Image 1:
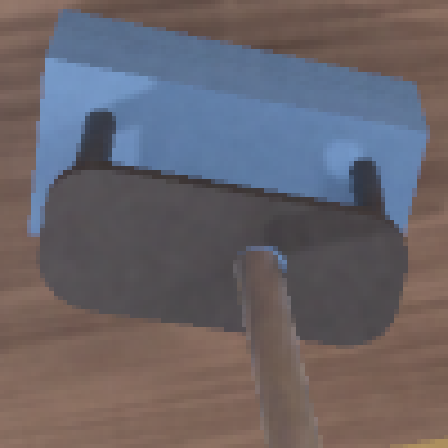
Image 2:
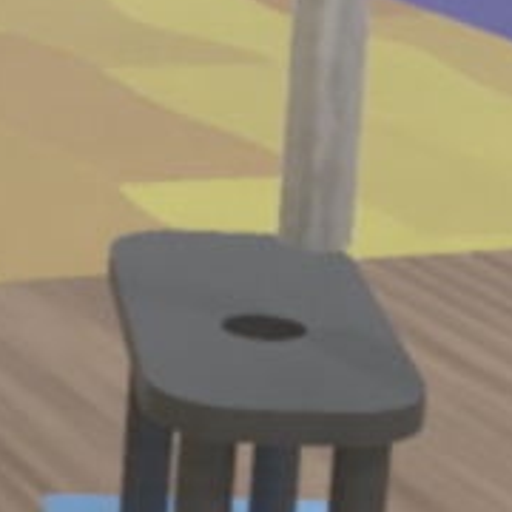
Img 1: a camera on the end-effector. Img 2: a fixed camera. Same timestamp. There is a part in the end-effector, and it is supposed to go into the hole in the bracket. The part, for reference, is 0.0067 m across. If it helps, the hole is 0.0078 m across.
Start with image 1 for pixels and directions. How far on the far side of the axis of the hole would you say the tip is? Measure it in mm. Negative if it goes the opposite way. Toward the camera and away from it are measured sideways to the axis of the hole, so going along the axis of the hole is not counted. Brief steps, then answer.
Image 1: tip at (258, 267), hole at (261, 268)
Image 2: tip at (314, 238), hole at (263, 327)
Let g be the gap along the axis, d the offset away from image 1's camera, and s the offset to the right in image 1
s ≈ -0.4 mm
In image 1 it looks -0.1 mm out along the axis: 0.46 g + 0.89 d = -0.1
In image 2 it looks 8.2 mm out along the axis: 0.96 g - 0.09 d - 0.28 s = 8.2
Solving: g = 8.0 mm, d = -4.3 mm
Answer: -4.3

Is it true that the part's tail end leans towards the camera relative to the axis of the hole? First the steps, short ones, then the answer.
Tip at (258, 267)
30 mm back along its center line: (280, 379)
If it were straight, that would be at (259, 372)
The difference has a component of 8.5 px away from the camera
At about 6.36 px/mm, that's 8.5 / 6.36 = 1.3 mm
Its tail end leans asin(1.3 / 30) = 2° that way, so its tip points towards the camera
Answer: No
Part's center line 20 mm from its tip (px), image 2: (330, 24)
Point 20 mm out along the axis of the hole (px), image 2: (281, 109)
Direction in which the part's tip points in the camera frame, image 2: [-0.06, 0.95, 0.30]
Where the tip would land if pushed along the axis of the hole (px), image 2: (307, 325)
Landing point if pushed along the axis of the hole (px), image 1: (257, 243)
